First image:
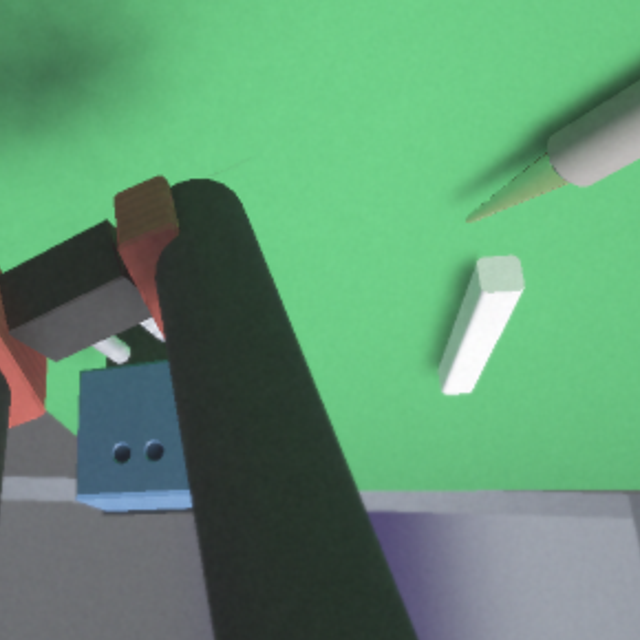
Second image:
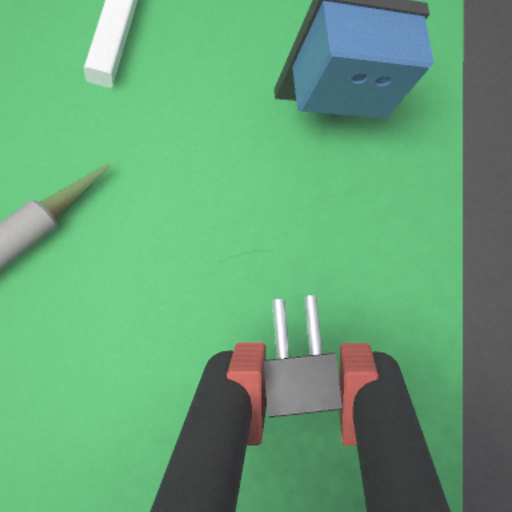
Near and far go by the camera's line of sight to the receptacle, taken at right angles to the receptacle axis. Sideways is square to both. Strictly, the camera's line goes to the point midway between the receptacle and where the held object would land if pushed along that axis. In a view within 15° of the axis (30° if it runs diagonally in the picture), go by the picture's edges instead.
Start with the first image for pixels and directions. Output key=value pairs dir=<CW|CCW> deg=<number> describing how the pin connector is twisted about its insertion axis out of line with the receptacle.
dir=CCW deg=18

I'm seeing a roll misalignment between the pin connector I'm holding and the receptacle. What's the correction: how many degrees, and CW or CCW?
18° CW

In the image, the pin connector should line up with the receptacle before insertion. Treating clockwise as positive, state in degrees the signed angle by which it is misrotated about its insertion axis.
-18°

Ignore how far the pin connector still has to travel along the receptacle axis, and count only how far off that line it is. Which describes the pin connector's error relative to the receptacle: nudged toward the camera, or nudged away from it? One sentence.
It's nudged toward the camera.

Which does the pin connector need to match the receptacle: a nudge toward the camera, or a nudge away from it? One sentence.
It needs a nudge away from the camera.

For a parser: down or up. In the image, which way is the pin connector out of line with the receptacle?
up
